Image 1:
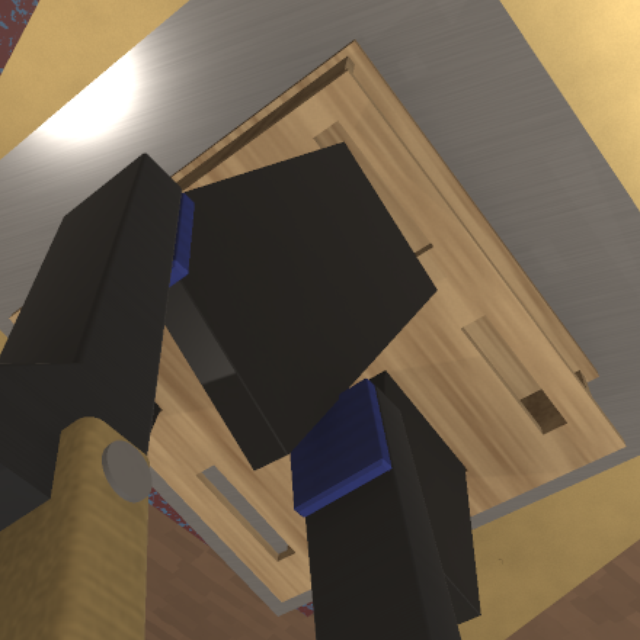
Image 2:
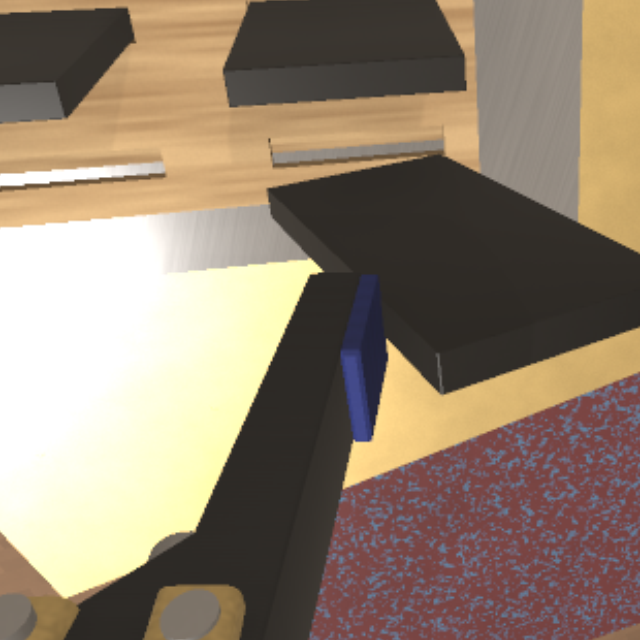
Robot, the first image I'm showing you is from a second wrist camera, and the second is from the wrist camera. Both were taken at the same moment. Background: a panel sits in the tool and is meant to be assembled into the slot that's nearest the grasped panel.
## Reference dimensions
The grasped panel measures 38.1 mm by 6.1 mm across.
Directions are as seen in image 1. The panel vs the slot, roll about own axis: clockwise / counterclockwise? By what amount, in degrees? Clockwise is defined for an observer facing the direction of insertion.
0°

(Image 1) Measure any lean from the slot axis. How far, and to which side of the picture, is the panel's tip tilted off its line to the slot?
17° to the right

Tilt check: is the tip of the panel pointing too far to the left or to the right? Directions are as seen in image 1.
right

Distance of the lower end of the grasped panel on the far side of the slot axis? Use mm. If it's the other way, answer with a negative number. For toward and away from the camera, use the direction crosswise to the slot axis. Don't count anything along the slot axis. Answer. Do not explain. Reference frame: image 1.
-0.4

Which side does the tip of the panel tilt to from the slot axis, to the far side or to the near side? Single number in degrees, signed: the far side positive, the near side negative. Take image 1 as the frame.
+11

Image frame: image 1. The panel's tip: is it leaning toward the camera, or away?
away
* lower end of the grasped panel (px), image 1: (379, 222)
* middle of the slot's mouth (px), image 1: (374, 193)
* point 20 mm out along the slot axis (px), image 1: (372, 227)
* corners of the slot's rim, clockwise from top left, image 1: (312, 138), (337, 120), (433, 246), (408, 261)
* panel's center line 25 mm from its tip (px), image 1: (340, 247)
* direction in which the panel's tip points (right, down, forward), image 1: [0.43, -0.22, 0.88]
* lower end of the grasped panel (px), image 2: (359, 183)
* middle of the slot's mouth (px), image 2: (359, 146)
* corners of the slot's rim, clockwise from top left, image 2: (268, 138), (443, 125), (445, 154), (273, 168)
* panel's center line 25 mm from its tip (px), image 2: (404, 215)
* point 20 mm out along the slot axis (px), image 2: (362, 181)
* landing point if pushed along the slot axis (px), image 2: (356, 153)
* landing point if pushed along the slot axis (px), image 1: (381, 192)

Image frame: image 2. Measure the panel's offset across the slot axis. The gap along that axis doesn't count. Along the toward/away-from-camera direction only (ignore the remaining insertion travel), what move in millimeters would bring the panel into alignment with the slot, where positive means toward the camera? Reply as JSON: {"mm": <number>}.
{"mm": 1.5}
